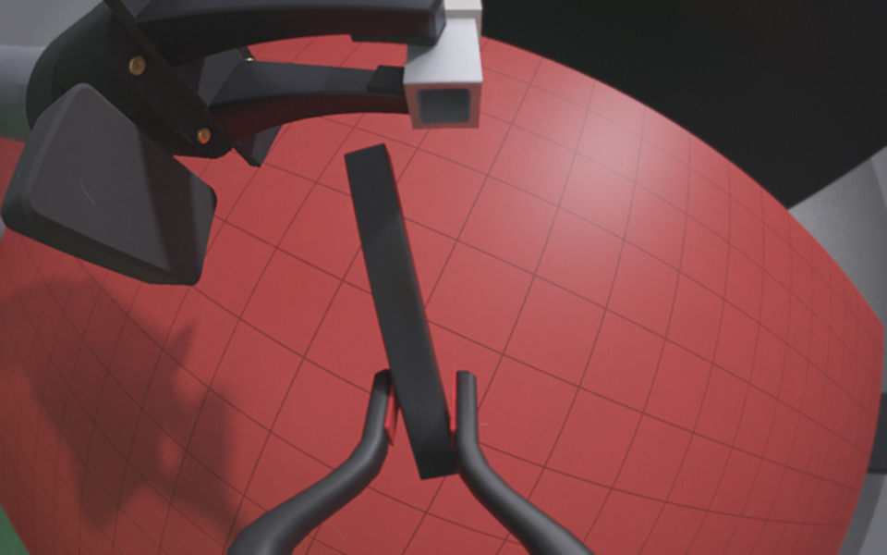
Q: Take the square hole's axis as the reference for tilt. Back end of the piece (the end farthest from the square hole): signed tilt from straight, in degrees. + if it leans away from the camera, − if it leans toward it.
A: 11°
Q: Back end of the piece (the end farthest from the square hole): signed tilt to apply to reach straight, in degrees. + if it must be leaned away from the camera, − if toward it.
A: -11°
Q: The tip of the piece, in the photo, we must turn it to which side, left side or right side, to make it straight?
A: right
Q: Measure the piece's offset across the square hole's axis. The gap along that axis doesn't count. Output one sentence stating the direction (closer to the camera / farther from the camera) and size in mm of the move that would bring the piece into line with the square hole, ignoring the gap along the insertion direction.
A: Move it 14.9 mm closer to the camera.
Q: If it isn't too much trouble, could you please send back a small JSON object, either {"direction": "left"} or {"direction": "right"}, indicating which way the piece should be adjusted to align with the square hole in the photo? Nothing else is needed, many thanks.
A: {"direction": "right"}
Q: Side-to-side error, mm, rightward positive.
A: -14.4 mm
